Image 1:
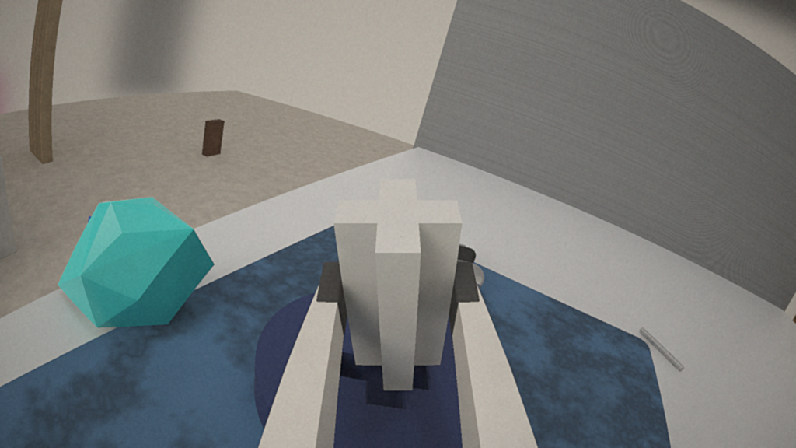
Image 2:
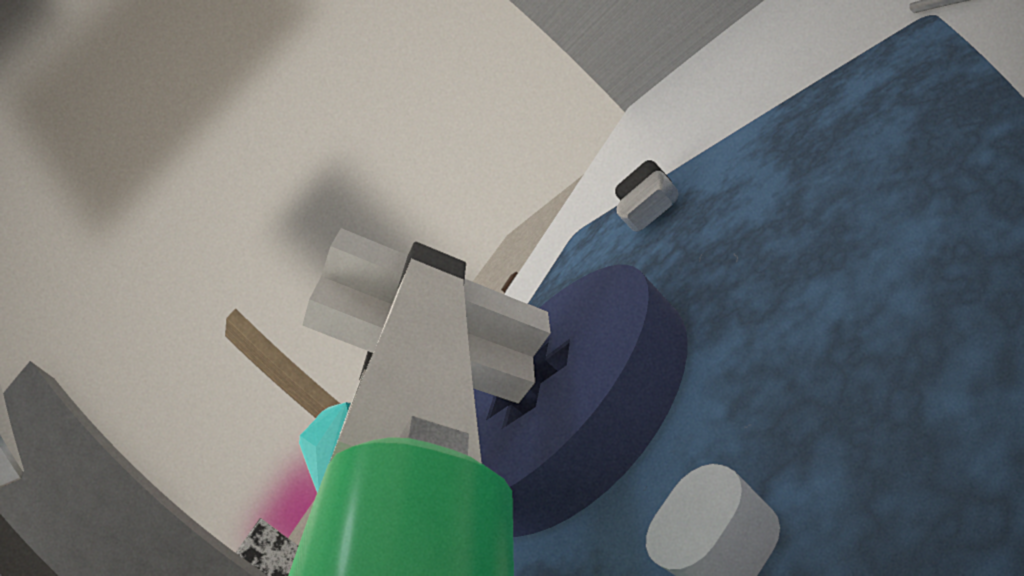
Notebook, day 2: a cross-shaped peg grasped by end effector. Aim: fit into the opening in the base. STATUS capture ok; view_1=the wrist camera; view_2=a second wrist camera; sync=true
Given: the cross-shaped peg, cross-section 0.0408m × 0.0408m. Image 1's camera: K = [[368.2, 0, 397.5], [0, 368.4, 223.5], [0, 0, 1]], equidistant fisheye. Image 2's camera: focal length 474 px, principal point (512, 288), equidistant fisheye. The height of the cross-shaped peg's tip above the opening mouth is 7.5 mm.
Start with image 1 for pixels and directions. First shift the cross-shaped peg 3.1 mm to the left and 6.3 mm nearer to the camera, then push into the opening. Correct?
No. Tilt the cross-shaped peg's tail end 11.1 deg to the right and 17.6 deg further from the camera, pivoting on its tip. Then make that move, and slide it straight in.
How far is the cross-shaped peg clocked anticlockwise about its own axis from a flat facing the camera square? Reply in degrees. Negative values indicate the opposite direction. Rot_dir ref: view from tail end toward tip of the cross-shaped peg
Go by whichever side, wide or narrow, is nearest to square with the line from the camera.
0.0
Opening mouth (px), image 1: (385, 370)
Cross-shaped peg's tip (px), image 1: (398, 354)
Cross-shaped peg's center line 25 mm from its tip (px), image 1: (398, 324)
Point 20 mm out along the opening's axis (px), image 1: (395, 341)
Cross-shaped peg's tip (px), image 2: (524, 356)
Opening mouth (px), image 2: (527, 380)
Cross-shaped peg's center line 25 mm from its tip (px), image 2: (468, 336)
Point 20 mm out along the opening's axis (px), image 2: (492, 350)
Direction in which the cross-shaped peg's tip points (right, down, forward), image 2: [0.89, 0.36, 0.28]
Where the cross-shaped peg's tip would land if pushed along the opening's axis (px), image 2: (536, 367)
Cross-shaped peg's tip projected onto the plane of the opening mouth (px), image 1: (394, 364)
